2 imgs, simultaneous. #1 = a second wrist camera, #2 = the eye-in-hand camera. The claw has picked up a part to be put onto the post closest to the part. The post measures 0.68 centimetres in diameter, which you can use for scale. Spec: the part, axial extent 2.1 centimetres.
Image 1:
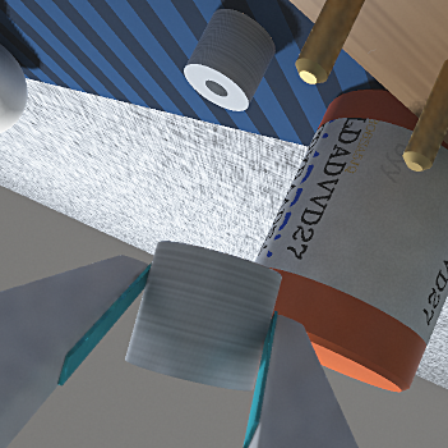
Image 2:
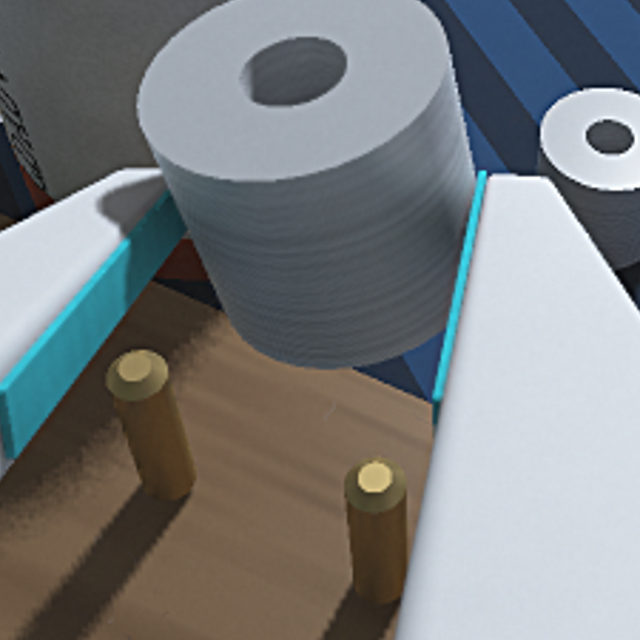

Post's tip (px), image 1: [308, 77]
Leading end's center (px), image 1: [221, 259]
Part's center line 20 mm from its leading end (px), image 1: [191, 368]
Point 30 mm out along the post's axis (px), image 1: [241, 214]
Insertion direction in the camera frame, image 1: [0.40, -0.90, 0.16]
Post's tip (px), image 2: [374, 477]
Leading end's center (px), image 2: [355, 263]
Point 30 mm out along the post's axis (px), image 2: [365, 317]
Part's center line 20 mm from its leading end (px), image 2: [296, 81]
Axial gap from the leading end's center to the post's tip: 39 mm
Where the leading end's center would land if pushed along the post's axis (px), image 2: [370, 486]
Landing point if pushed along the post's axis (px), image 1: [310, 75]

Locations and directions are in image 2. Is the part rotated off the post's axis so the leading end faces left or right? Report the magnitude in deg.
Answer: Right, 10°

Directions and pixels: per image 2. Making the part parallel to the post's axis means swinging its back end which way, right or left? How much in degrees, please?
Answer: Right, 10°

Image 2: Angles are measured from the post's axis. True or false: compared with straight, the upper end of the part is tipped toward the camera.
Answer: False

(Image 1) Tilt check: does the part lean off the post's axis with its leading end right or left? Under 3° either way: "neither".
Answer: Left

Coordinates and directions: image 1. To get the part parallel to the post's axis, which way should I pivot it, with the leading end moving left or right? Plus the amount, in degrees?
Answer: Right, 11°
